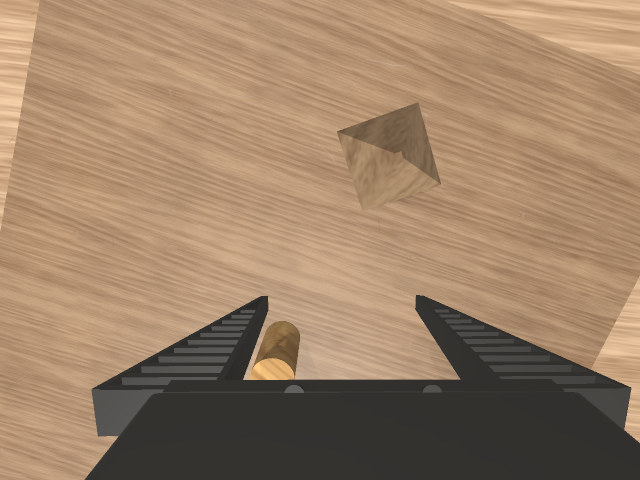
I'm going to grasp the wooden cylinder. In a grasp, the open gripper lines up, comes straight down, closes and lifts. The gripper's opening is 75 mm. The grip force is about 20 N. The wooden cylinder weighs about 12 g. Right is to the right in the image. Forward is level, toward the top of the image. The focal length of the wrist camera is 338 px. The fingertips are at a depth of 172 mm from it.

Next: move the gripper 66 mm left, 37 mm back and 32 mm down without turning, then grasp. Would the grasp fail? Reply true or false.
true

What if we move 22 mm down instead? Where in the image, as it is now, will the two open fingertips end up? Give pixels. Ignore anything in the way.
[274, 289] and [405, 288]

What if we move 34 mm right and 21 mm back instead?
[334, 342] and [478, 341]

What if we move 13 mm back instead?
[269, 326] and [414, 326]

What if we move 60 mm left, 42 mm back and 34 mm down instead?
[183, 346] and [301, 345]
